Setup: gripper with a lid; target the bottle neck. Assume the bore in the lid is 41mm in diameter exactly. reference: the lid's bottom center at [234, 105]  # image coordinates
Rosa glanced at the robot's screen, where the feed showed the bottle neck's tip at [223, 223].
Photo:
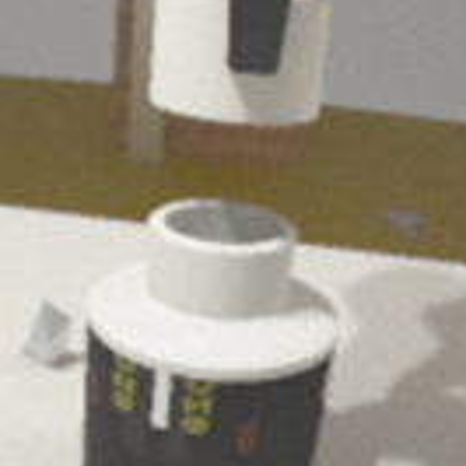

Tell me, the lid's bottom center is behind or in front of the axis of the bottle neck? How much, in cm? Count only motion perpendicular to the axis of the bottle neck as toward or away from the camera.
Hard to tell from this view: probably between 0.60 cm in front and 0.60 cm behind. I'd look again from closer, or from another side.
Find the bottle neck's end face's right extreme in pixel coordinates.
[293, 230]
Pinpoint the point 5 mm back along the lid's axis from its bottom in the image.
[236, 86]
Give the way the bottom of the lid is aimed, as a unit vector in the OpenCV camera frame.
[-0.05, 0.95, 0.32]
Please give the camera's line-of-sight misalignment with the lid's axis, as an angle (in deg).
79.8°
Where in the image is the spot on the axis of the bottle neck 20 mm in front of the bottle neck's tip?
[230, 151]
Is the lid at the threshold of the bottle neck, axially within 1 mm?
no
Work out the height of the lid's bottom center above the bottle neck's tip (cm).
3.24 cm
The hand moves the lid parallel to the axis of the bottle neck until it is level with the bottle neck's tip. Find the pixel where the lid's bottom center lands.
[223, 223]
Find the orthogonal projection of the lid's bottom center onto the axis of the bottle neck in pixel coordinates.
[234, 105]
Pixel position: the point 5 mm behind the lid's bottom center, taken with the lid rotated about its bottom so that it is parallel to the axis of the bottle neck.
[235, 86]
